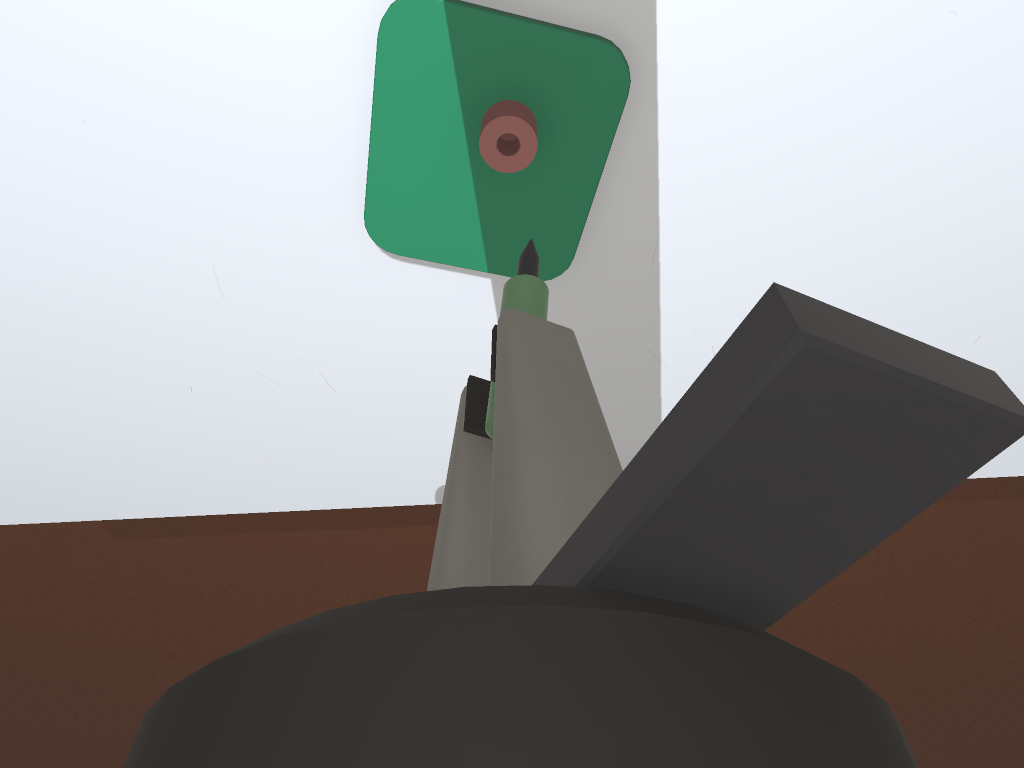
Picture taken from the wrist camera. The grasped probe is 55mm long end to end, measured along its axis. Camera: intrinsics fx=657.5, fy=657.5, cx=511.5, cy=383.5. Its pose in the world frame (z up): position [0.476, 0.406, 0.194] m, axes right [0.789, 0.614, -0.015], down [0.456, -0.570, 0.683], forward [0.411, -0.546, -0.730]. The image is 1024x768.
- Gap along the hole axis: 43.9 mm
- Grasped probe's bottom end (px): (531, 240)
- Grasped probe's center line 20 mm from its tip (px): (525, 301)
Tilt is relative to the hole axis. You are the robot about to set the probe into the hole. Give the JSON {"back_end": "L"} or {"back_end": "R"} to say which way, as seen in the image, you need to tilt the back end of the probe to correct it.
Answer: {"back_end": "R"}
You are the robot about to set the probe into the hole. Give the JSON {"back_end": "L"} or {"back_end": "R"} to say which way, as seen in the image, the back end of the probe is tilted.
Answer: {"back_end": "L"}
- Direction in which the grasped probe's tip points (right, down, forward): [0.08, -0.79, 0.61]
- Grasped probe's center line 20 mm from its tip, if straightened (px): (531, 290)
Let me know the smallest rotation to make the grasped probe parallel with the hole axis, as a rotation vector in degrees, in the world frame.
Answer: [-9, -2, 0]
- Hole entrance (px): (508, 145)
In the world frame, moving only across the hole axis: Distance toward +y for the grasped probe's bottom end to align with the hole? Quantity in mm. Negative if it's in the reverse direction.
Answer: -0.9
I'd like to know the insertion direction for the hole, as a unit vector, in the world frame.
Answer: [0.00, 0.00, -1.00]
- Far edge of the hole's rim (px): (508, 156)
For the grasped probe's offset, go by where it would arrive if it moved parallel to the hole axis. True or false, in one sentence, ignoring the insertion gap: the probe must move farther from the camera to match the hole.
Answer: False, it must not move farther from the camera.
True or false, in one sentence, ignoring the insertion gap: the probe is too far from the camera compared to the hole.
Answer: True, it is too far from the camera.
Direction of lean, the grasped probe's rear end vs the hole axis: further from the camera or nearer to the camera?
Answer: Further
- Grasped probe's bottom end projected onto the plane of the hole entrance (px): (530, 158)
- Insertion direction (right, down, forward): [0.02, -0.68, 0.73]
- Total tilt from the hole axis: 10 degrees
